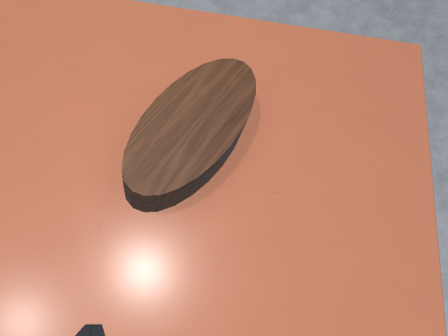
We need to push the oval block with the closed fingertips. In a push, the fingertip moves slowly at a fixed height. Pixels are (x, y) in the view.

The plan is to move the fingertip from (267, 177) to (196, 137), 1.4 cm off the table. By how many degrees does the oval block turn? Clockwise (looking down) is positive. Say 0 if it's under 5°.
0
